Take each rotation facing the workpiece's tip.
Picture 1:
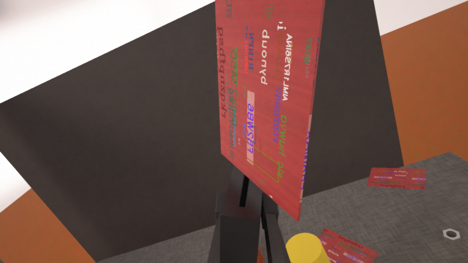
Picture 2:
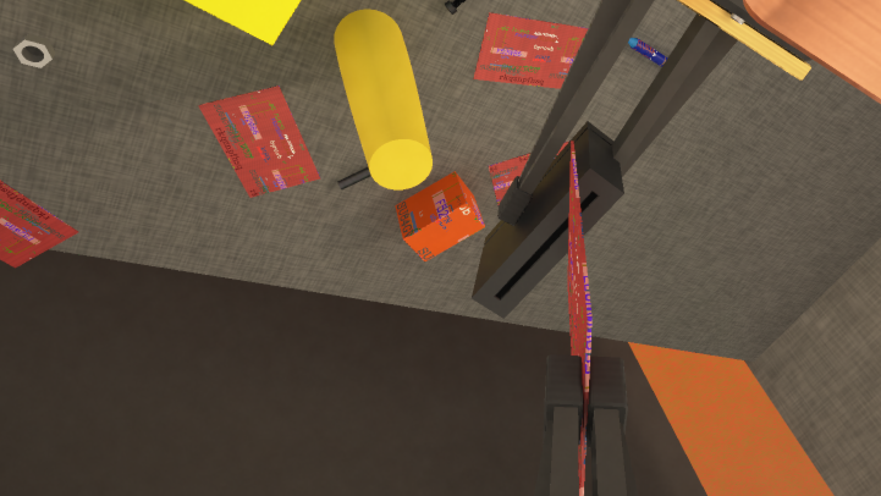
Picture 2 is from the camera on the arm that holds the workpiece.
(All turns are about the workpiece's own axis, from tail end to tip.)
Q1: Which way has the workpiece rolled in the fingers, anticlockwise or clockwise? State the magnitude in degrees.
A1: 2° clockwise
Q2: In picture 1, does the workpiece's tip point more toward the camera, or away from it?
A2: away
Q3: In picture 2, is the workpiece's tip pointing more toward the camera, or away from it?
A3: away
